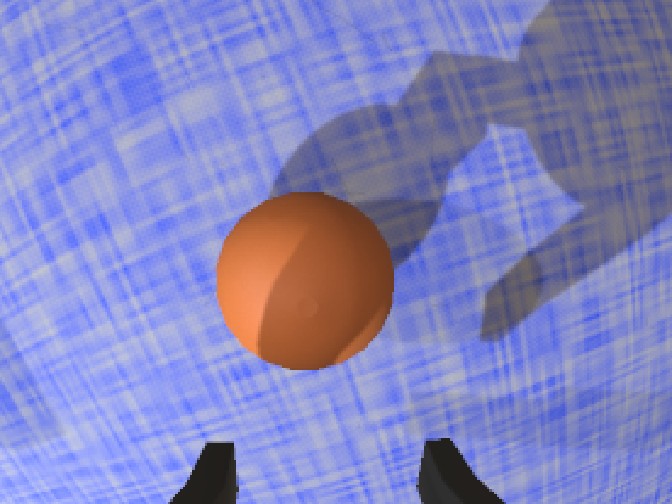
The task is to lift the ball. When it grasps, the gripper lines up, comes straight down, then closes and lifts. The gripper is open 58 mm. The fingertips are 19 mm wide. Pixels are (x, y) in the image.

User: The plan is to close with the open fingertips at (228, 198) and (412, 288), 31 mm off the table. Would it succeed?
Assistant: Yes
